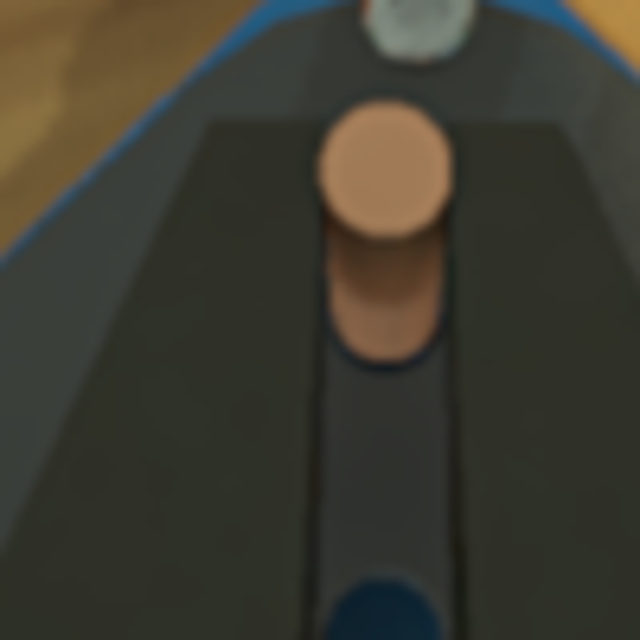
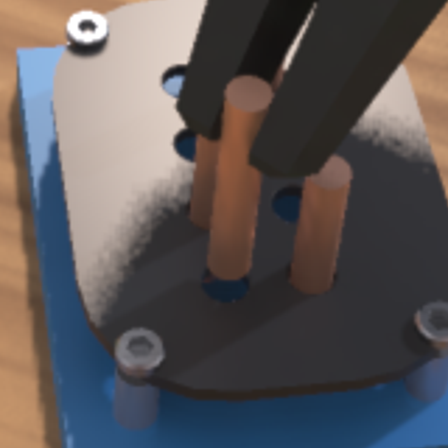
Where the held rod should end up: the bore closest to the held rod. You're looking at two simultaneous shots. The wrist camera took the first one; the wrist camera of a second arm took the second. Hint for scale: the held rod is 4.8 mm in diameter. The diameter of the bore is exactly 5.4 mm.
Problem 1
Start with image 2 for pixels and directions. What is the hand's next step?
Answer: It's lined up and straight, so push it straight in.
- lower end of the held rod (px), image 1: (385,304)
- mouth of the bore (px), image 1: (385,309)
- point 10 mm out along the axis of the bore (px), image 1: (386,270)
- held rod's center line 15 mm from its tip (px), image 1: (385,239)
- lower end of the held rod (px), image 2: (228,262)
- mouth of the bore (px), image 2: (225,281)
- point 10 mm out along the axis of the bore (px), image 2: (232,225)
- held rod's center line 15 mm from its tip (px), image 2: (239,176)
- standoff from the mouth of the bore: 3.1 mm
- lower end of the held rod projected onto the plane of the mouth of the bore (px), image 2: (226,279)
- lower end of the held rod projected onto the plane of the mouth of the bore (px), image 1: (385,315)
